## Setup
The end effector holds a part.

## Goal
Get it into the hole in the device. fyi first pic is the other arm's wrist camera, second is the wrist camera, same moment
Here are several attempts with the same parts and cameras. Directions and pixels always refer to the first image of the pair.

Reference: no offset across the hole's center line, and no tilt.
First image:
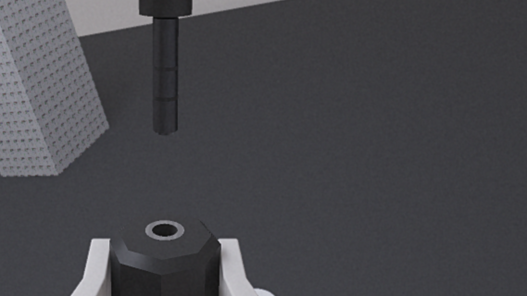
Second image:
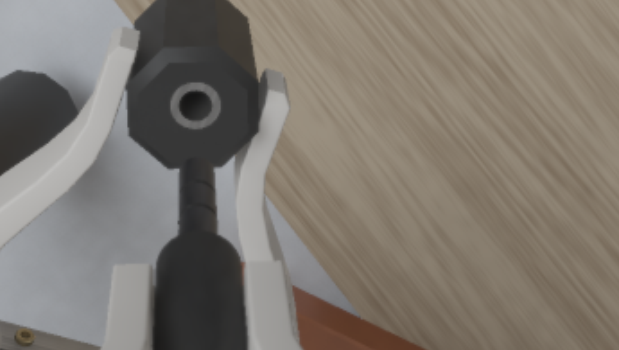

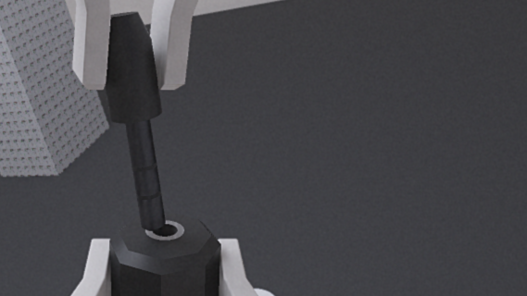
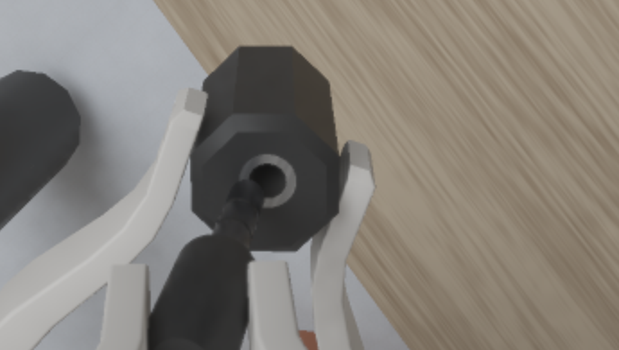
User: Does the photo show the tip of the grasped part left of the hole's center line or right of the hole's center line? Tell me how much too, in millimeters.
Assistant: left, 3 mm
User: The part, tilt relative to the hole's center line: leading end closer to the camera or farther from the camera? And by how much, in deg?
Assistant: closer, 2 degrees
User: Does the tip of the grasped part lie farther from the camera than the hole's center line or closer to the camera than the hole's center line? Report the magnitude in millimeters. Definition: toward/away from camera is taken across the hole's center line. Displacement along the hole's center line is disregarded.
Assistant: closer, 3 mm
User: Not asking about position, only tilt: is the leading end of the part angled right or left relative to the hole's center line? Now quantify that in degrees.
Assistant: right, 8 degrees
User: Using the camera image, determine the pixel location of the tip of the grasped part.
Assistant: [153, 227]
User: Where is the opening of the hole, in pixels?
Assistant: [164, 230]
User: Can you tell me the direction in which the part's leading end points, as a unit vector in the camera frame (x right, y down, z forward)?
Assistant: [0.14, 0.97, 0.18]

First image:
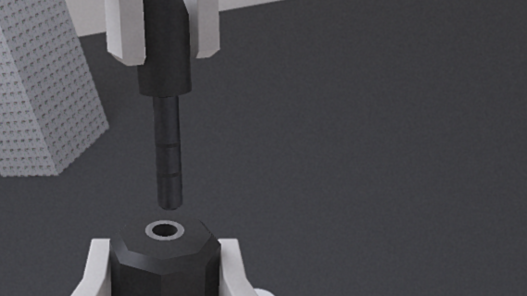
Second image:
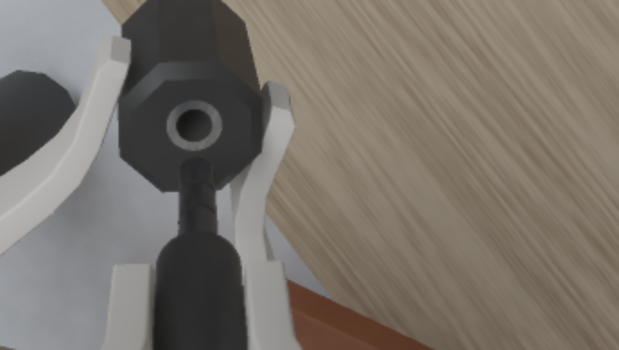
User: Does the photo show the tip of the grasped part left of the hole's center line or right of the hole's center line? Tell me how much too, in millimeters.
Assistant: right, 1 mm
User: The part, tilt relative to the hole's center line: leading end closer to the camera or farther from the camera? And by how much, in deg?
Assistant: closer, 2 degrees
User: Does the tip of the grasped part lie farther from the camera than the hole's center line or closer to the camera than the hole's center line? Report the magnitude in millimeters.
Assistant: closer, 4 mm
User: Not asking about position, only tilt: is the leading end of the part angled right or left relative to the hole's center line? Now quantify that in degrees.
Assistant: right, 3 degrees
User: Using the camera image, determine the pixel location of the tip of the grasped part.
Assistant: [170, 206]
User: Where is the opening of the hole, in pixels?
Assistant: [164, 230]
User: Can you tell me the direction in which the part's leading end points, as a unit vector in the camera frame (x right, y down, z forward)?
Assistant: [0.05, 0.98, 0.18]
